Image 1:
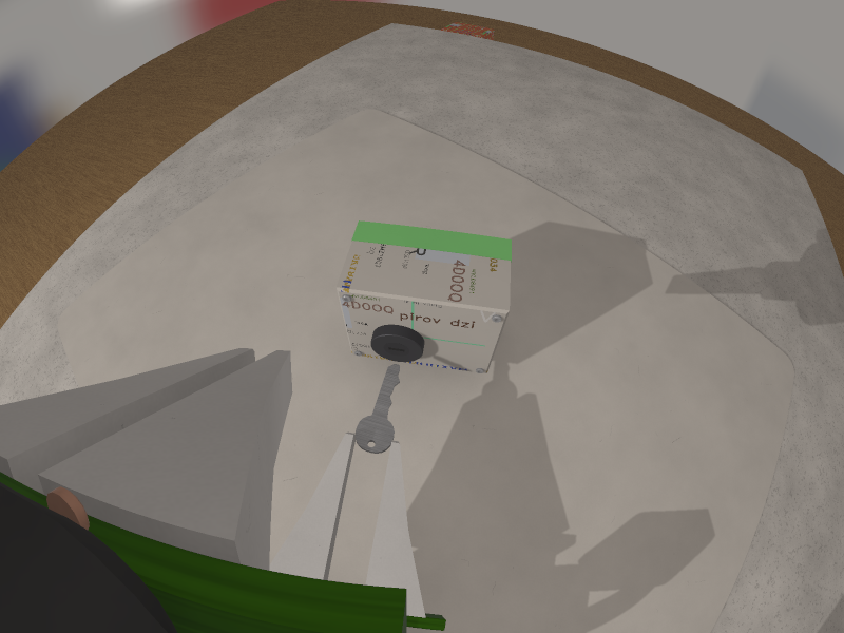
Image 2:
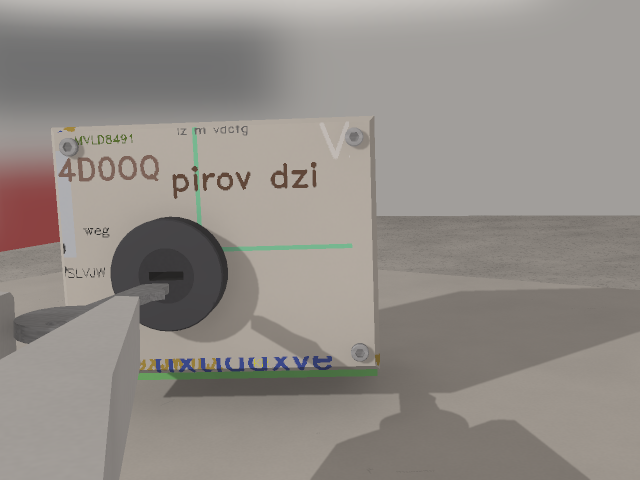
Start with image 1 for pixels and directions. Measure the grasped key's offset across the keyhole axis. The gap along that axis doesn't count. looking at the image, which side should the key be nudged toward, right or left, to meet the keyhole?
left

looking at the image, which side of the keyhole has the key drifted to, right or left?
right

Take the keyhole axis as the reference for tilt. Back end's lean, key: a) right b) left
b

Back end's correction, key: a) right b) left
a

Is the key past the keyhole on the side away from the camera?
Yes

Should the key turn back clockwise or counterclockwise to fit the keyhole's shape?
counterclockwise

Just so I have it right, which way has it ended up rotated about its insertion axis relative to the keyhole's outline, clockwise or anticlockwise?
Clockwise
